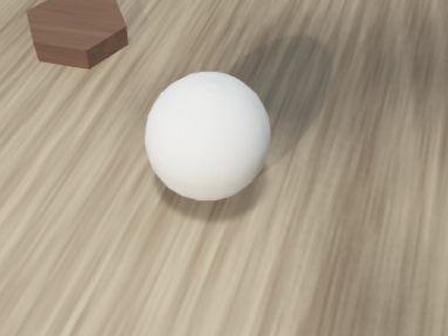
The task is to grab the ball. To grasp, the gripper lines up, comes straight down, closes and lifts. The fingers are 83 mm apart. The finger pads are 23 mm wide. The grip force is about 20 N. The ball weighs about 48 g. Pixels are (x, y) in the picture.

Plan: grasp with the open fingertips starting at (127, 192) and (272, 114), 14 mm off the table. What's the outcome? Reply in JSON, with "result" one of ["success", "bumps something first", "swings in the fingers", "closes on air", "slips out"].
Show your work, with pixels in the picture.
Way in: clear.
The fingers overlap it by 39 mm from their tips.
Width at the pads: 52 mm
Once gripped, the pads press on it head-on.
Weight: about 48 g
Center of mass: (207, 138), 4 mm horizontally from the middle of where it's gripped
The pads can hold that.
Answer: {"result": "success"}
